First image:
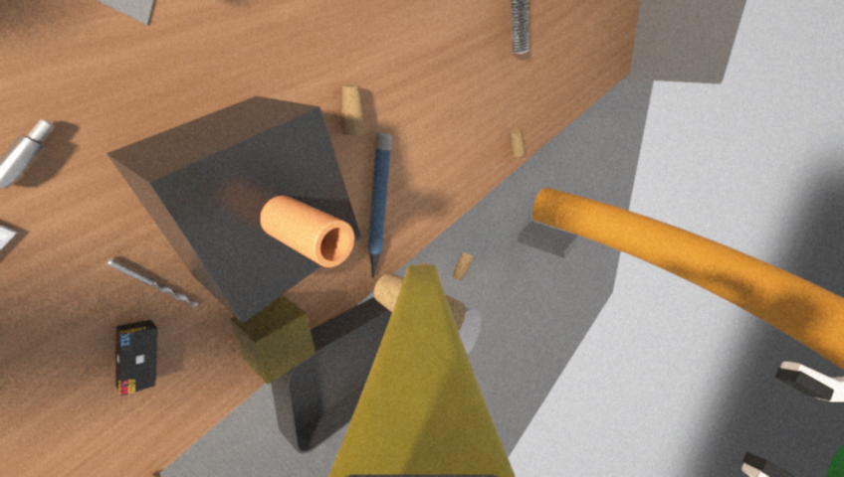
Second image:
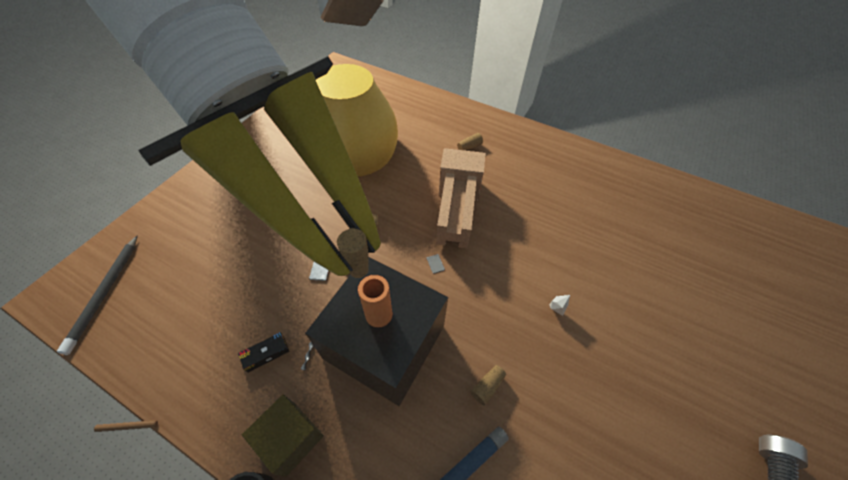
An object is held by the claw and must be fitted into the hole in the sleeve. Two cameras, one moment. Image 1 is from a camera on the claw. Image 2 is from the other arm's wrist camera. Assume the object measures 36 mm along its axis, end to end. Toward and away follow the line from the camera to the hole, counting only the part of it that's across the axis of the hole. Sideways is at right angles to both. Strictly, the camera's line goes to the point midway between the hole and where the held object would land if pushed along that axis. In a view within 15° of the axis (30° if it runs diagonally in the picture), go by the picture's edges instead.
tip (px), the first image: (385, 287)
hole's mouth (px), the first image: (335, 244)
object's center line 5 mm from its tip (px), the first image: (393, 291)
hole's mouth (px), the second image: (373, 288)
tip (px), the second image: (358, 269)
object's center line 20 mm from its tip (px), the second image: (355, 254)
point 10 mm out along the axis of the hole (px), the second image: (372, 282)
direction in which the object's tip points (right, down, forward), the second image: [-0.02, 0.56, 0.83]
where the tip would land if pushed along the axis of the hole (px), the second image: (365, 293)
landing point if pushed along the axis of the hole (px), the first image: (334, 258)

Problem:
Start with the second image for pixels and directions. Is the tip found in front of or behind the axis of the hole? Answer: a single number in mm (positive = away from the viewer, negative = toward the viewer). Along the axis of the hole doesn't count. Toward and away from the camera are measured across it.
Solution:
-2.5

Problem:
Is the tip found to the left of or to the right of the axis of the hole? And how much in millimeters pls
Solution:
left, 7.2 mm

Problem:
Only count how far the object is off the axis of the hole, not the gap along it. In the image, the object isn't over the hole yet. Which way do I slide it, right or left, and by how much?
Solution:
Right, 7.2 mm
